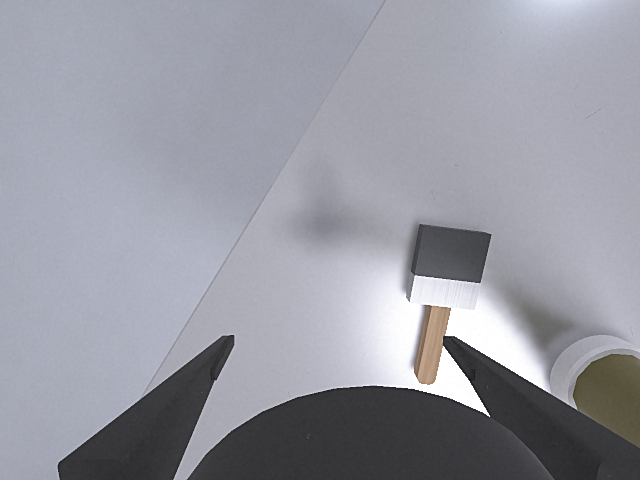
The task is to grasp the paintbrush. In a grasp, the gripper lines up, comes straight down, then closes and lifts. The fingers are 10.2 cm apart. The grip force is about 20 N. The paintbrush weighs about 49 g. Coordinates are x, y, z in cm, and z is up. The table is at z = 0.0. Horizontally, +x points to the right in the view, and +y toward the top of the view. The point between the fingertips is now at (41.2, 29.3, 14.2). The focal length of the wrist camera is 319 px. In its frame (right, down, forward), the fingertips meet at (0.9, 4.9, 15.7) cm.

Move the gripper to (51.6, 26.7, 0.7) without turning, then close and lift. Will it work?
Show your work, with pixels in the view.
Open fingertips: (387, 293) and (497, 293)
Their height above the table: 0.7 cm
Way in: clear.
The fingers overlap it by 0.6 cm from their tips.
Width at the pads: 6.0 cm
Once gripped, the pads press on it about 5° from head-on.
Weight: about 49 g
Center of mass: (441, 292), 0.1 cm horizontally from the middle of where it's gripped
The pads can hold that.
Answer: Yes.
